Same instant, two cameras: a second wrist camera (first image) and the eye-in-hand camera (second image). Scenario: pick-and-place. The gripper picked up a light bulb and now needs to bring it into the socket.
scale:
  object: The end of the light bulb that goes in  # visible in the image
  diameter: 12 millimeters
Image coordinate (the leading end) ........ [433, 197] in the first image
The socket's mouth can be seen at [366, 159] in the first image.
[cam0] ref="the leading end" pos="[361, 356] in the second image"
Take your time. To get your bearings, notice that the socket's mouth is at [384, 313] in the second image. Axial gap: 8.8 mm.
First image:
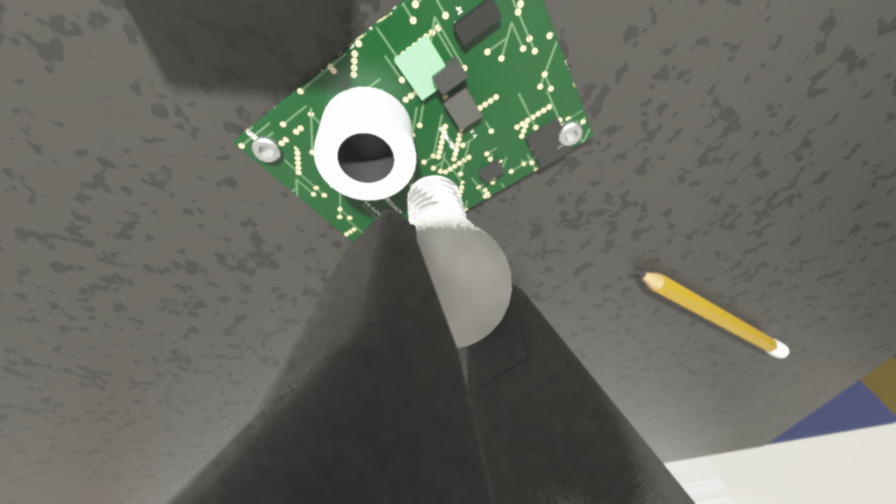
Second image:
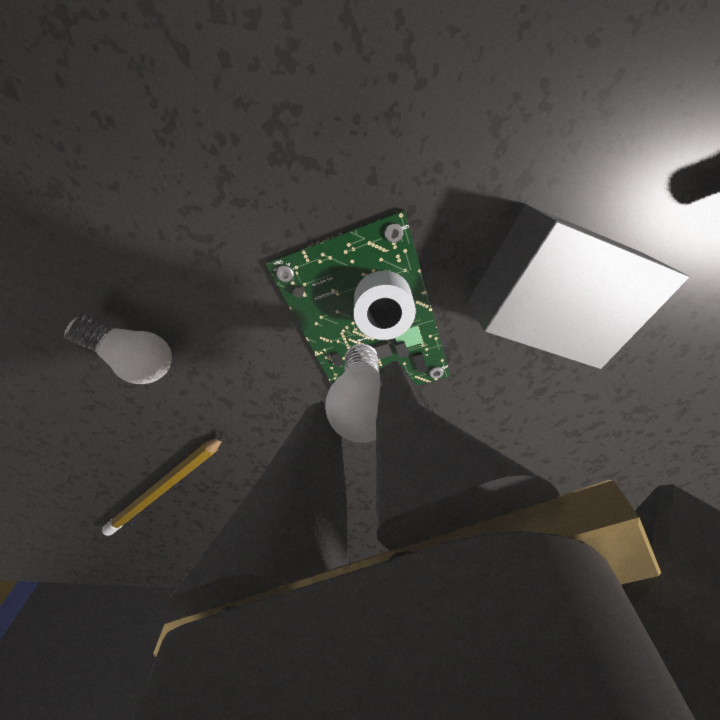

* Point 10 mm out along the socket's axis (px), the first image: [364, 183]
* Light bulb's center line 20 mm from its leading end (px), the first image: [443, 260]
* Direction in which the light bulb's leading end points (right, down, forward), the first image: [-0.12, -0.69, 0.72]
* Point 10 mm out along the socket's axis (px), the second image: [386, 327]
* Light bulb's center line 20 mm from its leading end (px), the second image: [361, 393]
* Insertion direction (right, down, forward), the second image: [0.00, -0.59, 0.81]
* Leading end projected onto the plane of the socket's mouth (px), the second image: [361, 343]
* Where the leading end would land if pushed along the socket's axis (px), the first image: [430, 176]
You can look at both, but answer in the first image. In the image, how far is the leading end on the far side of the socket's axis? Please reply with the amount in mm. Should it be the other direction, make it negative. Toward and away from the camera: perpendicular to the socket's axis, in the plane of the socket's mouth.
4.8
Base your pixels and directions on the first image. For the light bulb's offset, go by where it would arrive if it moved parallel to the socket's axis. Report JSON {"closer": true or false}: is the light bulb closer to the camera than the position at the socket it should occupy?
{"closer": false}
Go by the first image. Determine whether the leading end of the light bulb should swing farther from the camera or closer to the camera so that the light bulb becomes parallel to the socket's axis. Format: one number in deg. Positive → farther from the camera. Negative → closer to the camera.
0
